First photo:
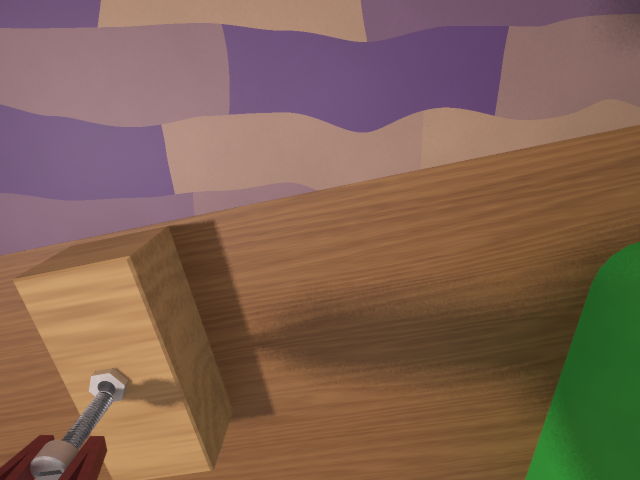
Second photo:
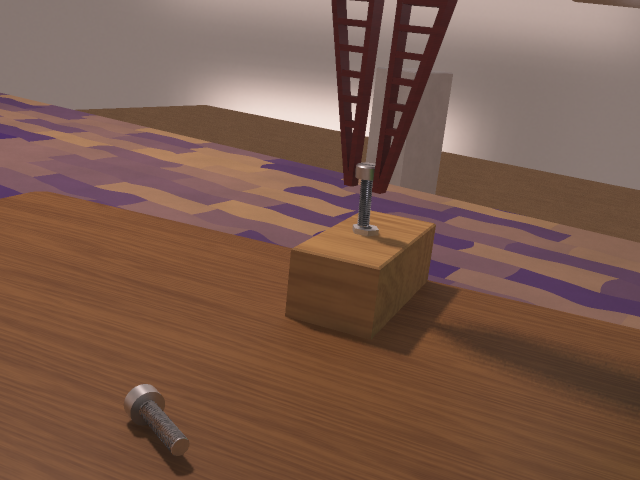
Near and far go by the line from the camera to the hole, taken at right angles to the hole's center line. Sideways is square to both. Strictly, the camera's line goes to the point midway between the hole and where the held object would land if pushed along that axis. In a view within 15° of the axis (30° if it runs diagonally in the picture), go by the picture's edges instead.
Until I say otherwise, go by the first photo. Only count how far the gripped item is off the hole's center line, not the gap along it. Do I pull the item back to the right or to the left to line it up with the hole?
left

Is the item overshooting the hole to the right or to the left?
right

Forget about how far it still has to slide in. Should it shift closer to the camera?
Yes

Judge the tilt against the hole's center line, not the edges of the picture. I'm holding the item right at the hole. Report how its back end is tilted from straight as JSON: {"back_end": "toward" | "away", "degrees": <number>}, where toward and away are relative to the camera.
{"back_end": "away", "degrees": 2}
